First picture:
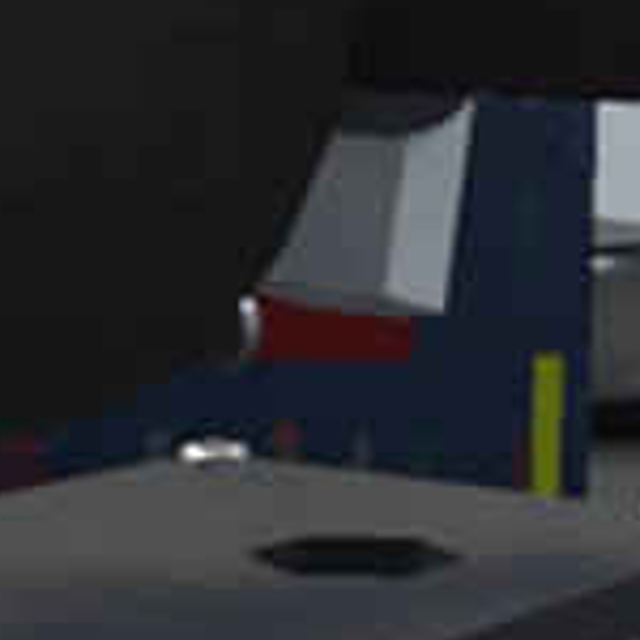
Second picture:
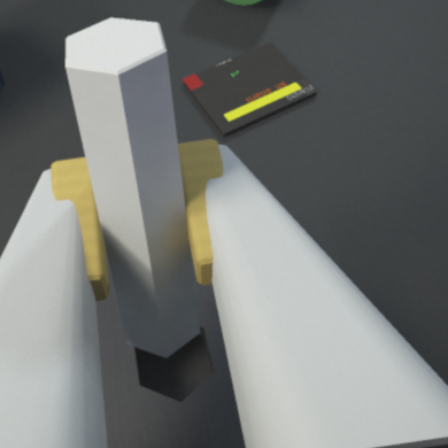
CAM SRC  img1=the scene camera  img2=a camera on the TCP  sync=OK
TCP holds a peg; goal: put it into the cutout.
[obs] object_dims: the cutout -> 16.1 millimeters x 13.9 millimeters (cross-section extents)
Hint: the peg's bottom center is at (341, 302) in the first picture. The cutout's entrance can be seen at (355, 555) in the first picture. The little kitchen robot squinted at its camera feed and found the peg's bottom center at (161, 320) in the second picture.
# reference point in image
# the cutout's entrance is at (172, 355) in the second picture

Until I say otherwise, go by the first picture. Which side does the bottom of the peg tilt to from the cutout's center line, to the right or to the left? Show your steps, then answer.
Bottom at (341, 302)
10 mm back along its center line: (361, 157)
If it were straight, that would be at (342, 154)
The difference has a component of 19.5 px to the right
At about 14.66 px/mm, that's 19.5 / 14.66 = 1.3 mm
Its back end leans asin(1.3 / 10) = 7° that way, so its bottom points to the left
Answer: left

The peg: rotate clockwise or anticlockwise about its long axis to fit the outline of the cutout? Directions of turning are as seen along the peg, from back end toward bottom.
anticlockwise

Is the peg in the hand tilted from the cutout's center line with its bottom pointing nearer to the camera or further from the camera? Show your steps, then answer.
If it were straight, the peg would be seen about 83° from end-on
It's seen about 96° from end-on
Its back end leans 96 - 83 = 13° further from the camera, so its bottom points nearer to the camera
Answer: nearer

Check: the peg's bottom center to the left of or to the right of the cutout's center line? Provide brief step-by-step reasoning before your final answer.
Bottom at (341, 302), cutout at (355, 555)
Gap along the axis ≈ 17.6 mm
Pushed straight in, it lands at (339, 553)
Its miss has a component of 15.4 px to the left
Scale that way ≈ 14.3 px/mm
Offset = 15.4 / 14.3 = 1.1 mm
Answer: left

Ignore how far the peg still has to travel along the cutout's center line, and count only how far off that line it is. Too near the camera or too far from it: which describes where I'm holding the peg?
Too far from it.

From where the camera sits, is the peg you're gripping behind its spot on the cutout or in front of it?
Behind

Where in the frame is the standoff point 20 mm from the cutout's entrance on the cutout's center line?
(357, 268)

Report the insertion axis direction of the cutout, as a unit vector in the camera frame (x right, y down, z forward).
[-0.02, 0.97, 0.23]

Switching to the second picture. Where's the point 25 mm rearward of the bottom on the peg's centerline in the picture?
(143, 214)

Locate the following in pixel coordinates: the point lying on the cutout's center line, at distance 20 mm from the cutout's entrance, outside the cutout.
(168, 313)

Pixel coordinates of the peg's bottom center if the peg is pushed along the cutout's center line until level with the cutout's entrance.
(166, 357)
